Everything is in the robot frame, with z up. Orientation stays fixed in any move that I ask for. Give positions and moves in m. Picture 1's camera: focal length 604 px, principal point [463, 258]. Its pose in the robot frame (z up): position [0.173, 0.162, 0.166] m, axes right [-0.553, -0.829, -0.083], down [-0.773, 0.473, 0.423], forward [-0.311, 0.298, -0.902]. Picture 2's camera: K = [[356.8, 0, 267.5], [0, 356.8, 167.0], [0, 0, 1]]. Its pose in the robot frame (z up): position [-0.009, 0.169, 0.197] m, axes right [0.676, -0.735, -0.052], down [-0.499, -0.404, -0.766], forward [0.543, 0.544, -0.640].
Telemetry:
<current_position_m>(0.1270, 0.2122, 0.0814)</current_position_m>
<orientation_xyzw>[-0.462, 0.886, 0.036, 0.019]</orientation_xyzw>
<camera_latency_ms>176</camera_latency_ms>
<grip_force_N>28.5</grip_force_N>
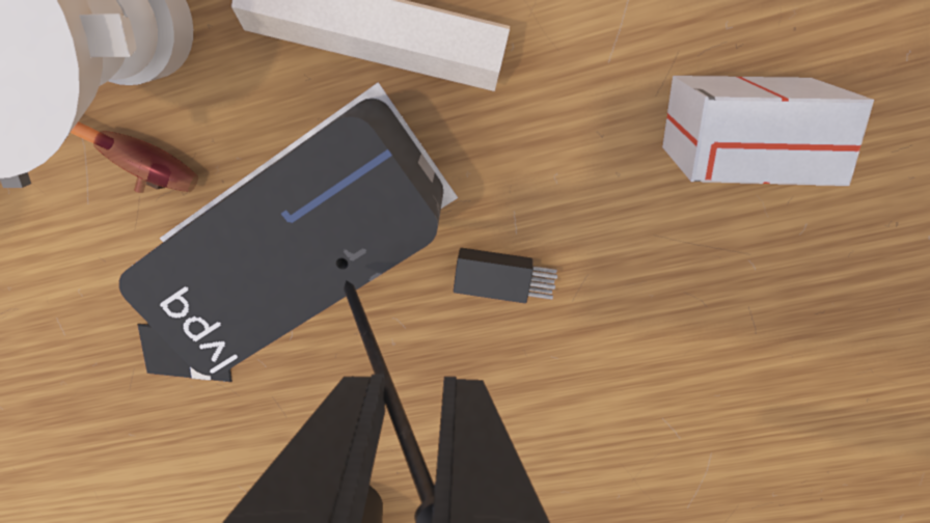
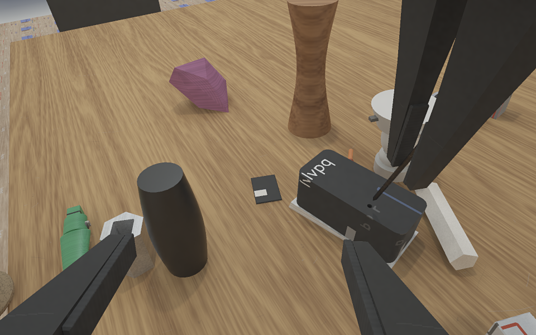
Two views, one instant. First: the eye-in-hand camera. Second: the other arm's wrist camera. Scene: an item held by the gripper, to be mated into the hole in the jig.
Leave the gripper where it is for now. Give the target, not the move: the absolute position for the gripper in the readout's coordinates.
(0.1270, 0.2122, 0.0814)
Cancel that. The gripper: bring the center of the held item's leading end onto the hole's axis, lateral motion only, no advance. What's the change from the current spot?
(0.0022, 0.0017, 0.0001)
